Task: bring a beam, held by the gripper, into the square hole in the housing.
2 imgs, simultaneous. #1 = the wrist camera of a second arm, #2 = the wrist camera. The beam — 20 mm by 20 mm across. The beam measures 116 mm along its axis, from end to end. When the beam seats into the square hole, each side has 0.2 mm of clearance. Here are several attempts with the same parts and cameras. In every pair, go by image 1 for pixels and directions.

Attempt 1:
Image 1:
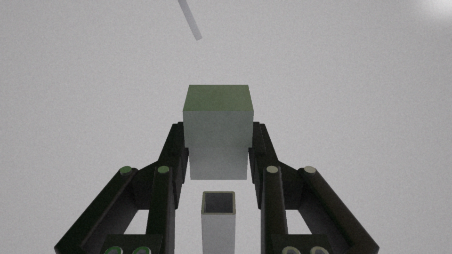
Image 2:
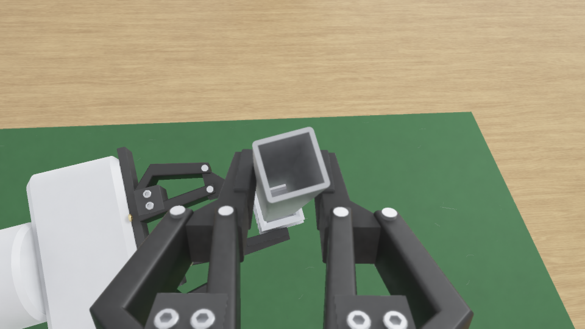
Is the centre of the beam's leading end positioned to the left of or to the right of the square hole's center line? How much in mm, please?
0 mm
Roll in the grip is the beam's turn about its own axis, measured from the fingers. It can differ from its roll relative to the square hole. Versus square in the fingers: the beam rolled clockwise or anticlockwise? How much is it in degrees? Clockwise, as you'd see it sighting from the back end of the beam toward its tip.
Anticlockwise, 17 degrees
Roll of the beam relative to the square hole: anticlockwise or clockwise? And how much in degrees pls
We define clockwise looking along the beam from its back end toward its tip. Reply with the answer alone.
0 degrees
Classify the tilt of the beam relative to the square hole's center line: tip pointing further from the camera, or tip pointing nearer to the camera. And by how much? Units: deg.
Further, 1 degree
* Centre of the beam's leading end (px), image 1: (218, 202)
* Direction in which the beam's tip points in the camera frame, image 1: [0.00, -0.88, -0.47]

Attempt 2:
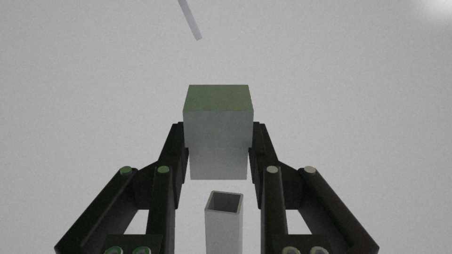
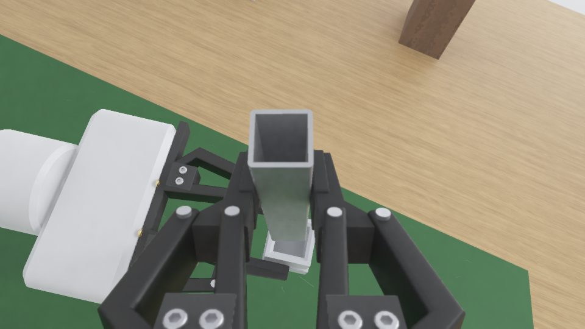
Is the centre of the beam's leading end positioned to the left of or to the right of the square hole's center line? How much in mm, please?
Right, 3 mm
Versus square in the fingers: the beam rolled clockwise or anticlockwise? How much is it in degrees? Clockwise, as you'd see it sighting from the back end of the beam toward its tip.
0 degrees
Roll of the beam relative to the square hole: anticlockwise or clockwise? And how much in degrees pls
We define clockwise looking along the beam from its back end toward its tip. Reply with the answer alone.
Anticlockwise, 11 degrees
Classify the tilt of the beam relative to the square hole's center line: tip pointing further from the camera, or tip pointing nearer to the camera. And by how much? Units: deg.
Further, 6 degrees
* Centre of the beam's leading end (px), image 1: (224, 201)
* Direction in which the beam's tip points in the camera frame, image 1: [-0.01, -0.92, -0.38]

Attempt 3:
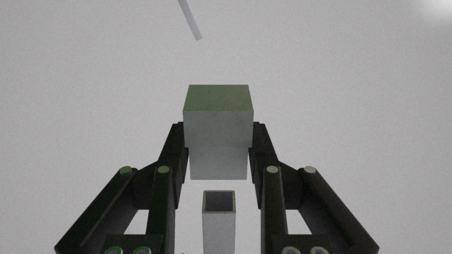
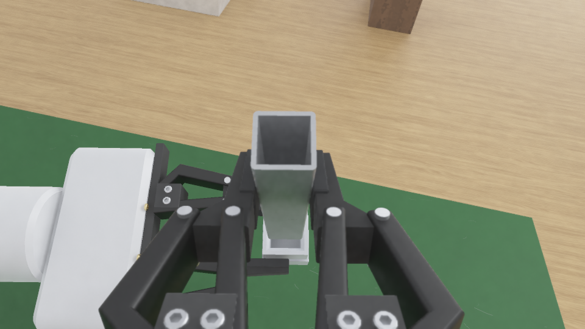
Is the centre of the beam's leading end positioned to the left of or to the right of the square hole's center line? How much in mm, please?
0 mm
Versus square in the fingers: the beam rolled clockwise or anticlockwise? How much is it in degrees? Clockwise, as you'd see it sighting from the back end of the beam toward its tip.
0 degrees
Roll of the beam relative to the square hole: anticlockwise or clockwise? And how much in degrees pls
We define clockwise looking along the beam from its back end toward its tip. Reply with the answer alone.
0 degrees
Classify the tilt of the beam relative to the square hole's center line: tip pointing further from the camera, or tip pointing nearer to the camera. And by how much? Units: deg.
0 degrees
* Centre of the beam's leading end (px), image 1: (219, 201)
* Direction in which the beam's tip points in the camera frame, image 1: [0.00, -0.88, -0.48]

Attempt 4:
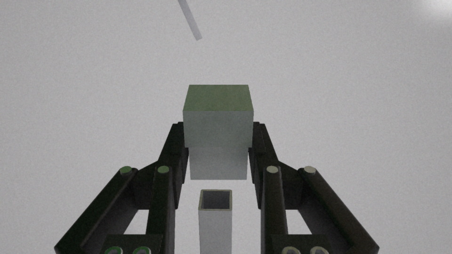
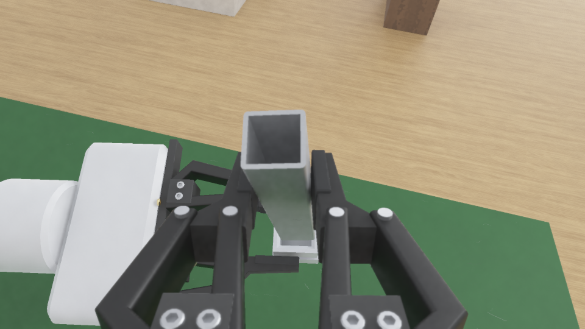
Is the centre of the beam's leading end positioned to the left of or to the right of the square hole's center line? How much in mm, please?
Left, 2 mm
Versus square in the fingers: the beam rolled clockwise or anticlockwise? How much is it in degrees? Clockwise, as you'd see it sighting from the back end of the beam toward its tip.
0 degrees
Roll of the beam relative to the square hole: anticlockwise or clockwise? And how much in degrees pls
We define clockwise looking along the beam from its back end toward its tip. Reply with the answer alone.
Anticlockwise, 2 degrees
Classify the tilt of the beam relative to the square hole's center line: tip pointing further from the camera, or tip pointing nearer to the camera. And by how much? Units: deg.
Further, 4 degrees
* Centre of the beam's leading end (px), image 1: (215, 199)
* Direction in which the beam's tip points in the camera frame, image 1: [0.00, -0.91, -0.42]

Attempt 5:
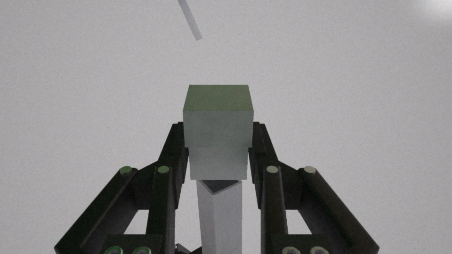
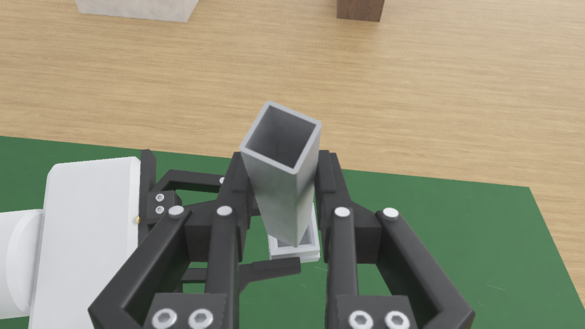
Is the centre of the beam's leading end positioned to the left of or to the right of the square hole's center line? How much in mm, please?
0 mm
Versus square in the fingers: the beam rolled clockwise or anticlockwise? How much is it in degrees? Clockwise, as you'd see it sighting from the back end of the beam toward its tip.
Clockwise, 26 degrees
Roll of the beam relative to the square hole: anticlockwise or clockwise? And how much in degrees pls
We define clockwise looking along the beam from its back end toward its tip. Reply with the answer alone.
Clockwise, 33 degrees
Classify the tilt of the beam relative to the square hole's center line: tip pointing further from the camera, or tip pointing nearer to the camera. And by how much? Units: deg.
Further, 1 degree
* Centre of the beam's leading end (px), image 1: (218, 179)
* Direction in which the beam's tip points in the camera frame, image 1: [-0.03, -0.89, -0.46]

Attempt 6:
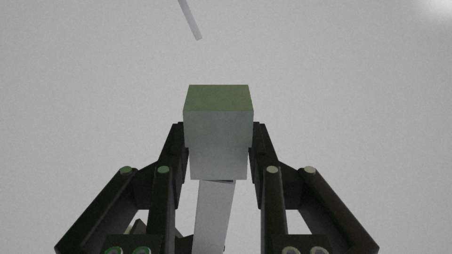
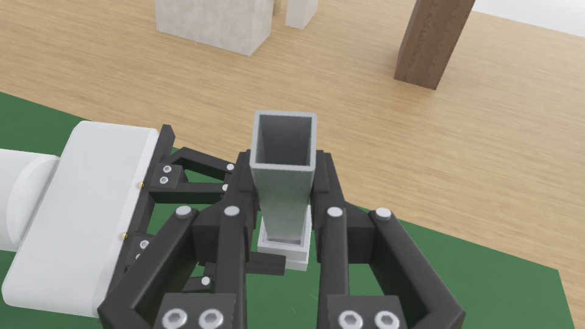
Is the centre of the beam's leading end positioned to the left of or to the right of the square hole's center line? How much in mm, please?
0 mm
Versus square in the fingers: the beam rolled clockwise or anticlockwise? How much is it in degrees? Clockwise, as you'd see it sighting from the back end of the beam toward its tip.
Clockwise, 3 degrees
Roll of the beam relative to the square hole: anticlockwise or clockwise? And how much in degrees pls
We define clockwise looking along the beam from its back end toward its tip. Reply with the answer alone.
Anticlockwise, 4 degrees
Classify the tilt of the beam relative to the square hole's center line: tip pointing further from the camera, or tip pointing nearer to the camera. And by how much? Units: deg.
Nearer, 1 degree
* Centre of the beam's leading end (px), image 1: (218, 170)
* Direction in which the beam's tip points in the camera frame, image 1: [0.12, -0.87, -0.48]
